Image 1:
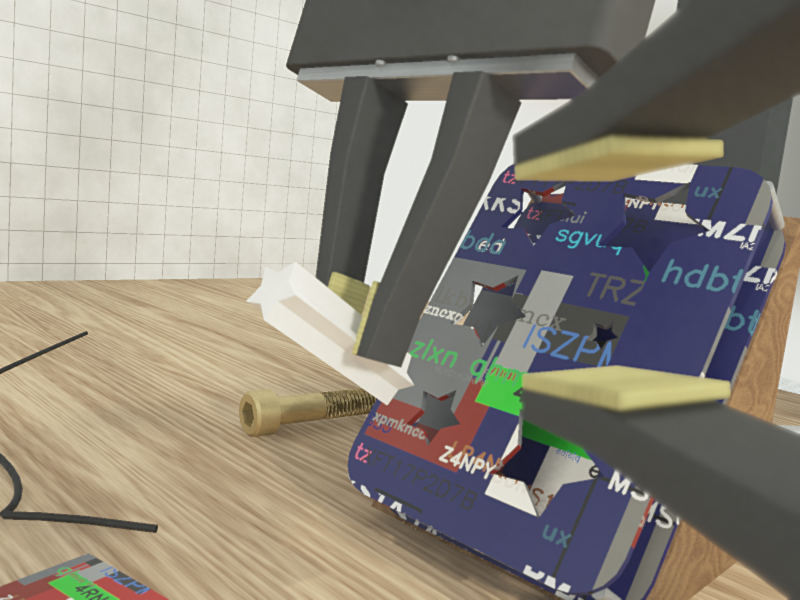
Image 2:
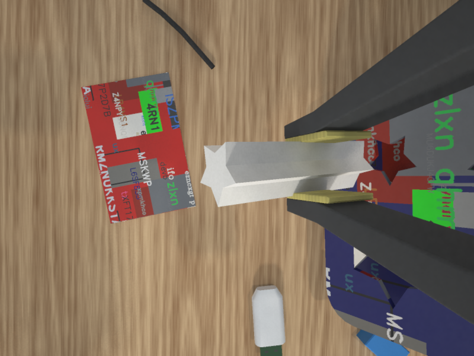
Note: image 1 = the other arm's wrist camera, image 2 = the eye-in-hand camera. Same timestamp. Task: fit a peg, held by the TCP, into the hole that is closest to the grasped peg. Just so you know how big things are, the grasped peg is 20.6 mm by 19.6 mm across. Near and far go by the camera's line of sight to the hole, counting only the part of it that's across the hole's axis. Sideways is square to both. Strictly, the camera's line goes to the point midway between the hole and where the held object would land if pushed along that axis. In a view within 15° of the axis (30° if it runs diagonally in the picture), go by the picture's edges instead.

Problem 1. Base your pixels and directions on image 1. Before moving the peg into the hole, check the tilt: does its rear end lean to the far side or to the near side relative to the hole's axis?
Near side
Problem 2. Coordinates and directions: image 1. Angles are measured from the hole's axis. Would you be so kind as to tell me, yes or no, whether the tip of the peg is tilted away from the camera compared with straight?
Yes
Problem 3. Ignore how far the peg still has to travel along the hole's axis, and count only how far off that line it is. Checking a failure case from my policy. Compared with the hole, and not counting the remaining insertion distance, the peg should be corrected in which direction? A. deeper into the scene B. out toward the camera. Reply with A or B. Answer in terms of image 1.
A
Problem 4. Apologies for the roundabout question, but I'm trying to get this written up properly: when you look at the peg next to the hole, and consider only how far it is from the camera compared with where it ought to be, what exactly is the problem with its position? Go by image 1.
It's too close to the camera
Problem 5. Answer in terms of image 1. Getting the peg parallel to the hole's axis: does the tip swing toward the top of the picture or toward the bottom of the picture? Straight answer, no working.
Down
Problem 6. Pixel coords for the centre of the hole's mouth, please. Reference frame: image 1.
(434, 414)
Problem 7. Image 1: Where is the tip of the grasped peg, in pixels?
(392, 378)
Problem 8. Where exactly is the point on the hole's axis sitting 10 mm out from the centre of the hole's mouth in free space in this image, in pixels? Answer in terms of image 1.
(422, 404)
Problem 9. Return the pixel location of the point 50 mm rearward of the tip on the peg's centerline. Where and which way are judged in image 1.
(312, 317)
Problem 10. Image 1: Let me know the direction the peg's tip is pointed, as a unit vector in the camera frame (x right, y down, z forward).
[0.52, 0.47, 0.71]
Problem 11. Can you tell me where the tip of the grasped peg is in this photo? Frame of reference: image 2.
(351, 162)
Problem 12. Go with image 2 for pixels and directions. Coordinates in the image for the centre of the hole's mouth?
(389, 159)
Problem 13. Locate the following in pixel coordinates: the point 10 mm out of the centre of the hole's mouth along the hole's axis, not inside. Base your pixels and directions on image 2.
(379, 159)
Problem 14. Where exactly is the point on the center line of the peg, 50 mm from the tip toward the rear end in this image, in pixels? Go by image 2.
(264, 168)
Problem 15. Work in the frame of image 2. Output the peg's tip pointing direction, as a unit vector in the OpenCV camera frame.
[0.81, -0.07, 0.58]
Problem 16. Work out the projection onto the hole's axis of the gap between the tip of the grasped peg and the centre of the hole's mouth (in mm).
33.7 mm
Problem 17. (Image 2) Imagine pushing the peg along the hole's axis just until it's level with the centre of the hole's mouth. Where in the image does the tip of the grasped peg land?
(389, 160)
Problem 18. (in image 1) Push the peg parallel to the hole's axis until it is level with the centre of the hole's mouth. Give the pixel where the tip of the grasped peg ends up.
(436, 415)
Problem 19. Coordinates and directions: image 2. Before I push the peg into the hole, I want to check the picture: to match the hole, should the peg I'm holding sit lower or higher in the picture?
higher
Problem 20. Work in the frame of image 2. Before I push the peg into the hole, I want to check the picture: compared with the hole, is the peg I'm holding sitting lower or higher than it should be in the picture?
lower
